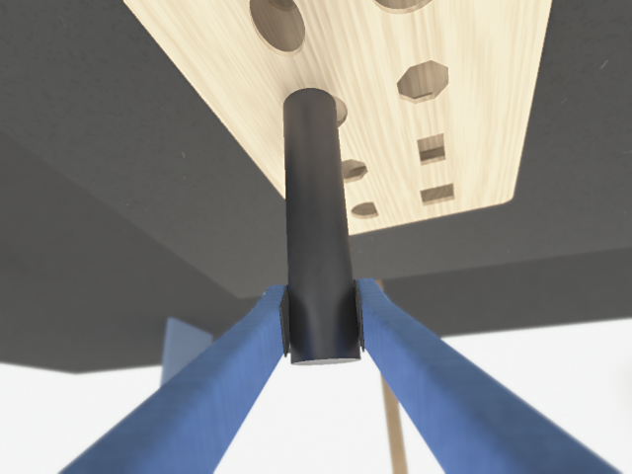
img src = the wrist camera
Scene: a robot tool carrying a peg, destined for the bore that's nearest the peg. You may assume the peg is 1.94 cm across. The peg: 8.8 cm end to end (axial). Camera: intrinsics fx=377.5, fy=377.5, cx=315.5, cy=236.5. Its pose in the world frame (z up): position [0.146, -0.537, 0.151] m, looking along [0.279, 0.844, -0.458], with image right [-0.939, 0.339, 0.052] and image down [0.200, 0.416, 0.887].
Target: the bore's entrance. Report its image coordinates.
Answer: x=321, y=114
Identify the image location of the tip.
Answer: x=309, y=107
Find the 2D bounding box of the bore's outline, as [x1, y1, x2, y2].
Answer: [295, 93, 347, 133]
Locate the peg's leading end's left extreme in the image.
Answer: x=283, y=109
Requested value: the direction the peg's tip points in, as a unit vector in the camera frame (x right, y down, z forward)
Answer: [-0.06, -0.92, 0.39]
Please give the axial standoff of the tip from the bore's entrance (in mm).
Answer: 0.9 mm
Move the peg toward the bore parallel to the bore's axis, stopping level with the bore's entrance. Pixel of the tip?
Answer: x=309, y=106
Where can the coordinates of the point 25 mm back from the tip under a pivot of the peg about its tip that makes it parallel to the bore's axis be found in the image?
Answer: x=312, y=162
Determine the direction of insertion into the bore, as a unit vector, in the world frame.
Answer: [0.00, 0.00, -1.00]
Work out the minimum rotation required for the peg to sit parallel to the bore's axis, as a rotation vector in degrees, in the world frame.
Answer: [4, -1, 0]
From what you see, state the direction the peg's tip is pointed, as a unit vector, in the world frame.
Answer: [-0.02, -0.08, -1.00]
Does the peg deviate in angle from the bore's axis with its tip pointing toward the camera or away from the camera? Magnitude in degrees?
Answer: Toward, 5 degrees
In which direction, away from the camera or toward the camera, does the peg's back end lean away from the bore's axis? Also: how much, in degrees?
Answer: Away, 5 degrees
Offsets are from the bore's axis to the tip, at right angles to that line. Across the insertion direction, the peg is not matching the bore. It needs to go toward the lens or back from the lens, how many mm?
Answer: Back from the lens, 4.7 mm.
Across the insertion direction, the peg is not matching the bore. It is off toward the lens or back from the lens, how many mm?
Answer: Toward the lens, 4.7 mm.
